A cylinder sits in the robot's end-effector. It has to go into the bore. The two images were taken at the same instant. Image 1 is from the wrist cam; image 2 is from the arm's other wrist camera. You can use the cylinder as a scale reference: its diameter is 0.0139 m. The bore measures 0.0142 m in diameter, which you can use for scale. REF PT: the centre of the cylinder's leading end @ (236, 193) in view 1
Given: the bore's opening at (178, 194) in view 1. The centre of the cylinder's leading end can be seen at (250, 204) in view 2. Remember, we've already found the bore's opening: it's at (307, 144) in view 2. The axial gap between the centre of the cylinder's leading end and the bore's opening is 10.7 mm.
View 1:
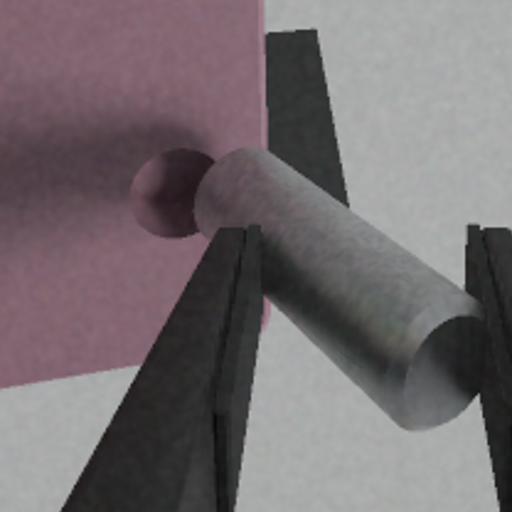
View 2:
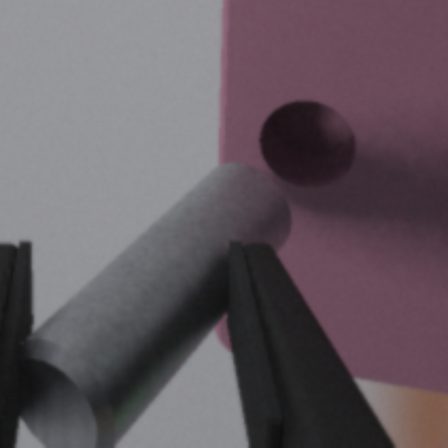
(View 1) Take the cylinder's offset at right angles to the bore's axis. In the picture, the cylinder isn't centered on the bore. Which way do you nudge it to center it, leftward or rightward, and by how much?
Leftward, 7.8 mm
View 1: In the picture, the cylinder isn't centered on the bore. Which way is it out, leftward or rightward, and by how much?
Rightward, 7.8 mm
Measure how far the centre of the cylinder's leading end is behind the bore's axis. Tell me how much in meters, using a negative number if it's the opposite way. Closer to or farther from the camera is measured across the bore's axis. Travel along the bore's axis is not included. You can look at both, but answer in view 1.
-0.0036
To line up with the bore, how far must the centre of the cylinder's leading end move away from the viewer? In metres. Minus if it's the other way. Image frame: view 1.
0.0036
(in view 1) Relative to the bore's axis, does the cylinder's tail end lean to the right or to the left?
right
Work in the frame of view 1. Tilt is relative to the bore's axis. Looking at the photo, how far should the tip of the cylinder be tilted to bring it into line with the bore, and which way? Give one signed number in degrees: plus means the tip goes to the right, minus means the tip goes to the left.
20°
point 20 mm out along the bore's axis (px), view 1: (191, 270)
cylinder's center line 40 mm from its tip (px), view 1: (417, 344)
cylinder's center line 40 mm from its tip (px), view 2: (81, 379)
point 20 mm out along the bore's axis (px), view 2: (297, 215)
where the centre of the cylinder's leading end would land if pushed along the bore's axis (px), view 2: (258, 167)
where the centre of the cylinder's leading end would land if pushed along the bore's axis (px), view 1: (226, 157)
